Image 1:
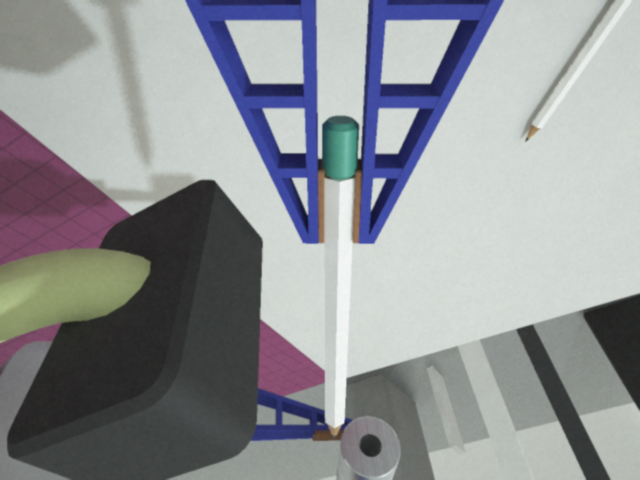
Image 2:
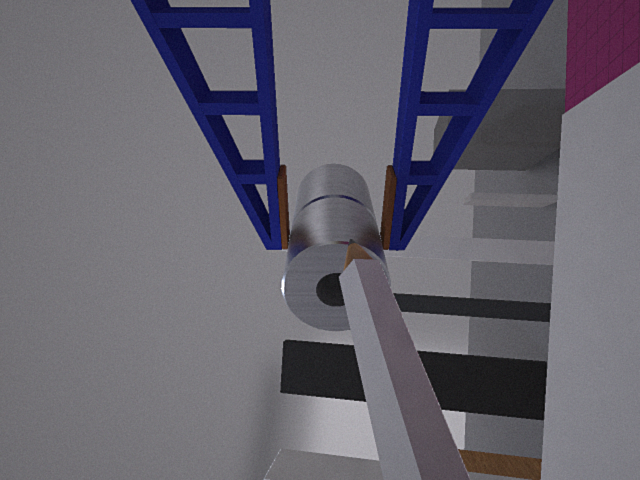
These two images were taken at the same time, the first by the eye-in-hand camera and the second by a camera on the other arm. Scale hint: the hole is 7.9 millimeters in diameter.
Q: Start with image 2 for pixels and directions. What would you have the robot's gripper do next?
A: Tilt the held pencil's back end 5 deg left, pivoting on its leading end. Move the held pencil 3.2 mm left and 12.5 mm away from the camera. Then push it straight in.
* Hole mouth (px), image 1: [370, 445]
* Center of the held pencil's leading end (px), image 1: [334, 437]
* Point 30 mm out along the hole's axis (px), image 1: [380, 402]
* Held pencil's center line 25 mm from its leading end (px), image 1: [335, 393]
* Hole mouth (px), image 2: [336, 290]
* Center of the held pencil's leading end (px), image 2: [351, 240]
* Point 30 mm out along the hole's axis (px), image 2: [340, 426]
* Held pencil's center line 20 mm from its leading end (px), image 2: [373, 311]
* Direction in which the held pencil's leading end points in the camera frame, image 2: [-0.08, -0.45, 0.89]
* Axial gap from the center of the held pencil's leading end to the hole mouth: 3.7 mm
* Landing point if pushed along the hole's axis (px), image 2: [350, 231]
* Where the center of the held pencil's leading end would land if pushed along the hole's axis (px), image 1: [333, 441]
